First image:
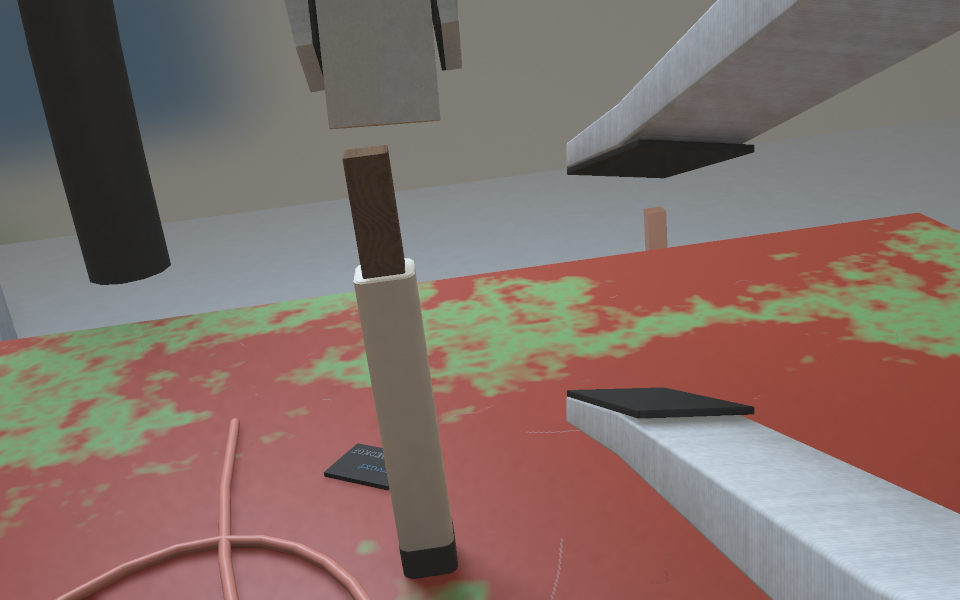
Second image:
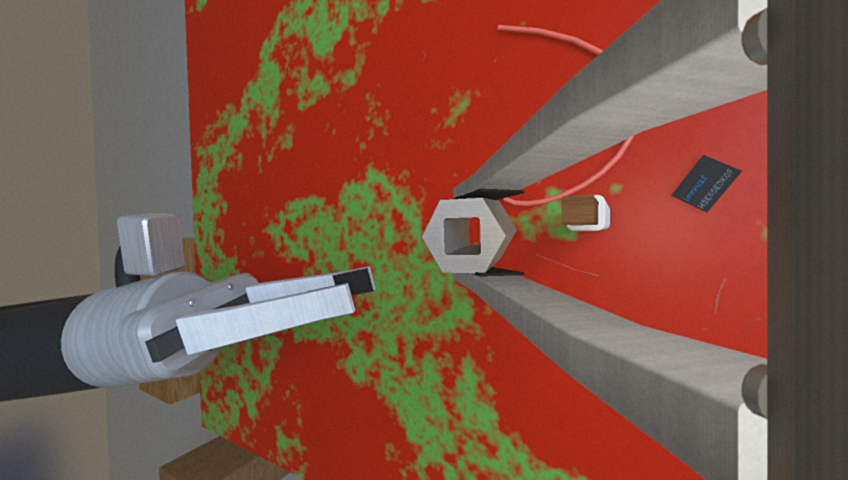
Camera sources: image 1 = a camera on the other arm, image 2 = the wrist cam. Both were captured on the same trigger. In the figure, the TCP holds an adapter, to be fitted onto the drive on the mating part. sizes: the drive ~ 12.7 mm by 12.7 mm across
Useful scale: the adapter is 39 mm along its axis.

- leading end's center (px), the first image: (385, 125)
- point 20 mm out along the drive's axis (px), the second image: (571, 207)
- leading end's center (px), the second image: (483, 230)
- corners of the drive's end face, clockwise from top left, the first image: (344, 150), (387, 144), (387, 153), (342, 158)
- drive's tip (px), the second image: (577, 210)
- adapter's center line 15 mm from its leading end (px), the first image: (379, 61)
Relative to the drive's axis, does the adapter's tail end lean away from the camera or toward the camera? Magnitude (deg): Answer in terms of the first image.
away, 9°
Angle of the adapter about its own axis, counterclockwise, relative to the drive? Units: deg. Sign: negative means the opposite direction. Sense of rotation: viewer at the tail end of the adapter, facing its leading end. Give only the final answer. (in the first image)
0
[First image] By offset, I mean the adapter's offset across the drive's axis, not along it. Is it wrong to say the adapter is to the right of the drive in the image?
No
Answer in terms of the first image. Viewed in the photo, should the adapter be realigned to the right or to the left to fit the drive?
Left
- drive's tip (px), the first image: (365, 151)
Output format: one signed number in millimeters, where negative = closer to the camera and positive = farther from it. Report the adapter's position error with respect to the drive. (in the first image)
-38
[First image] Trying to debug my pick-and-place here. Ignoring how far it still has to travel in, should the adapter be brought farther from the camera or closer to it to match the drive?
Farther
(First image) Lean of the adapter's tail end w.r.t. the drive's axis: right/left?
right
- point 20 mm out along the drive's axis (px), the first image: (354, 80)
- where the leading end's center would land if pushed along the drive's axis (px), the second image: (492, 230)
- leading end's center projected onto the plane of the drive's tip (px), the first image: (393, 177)
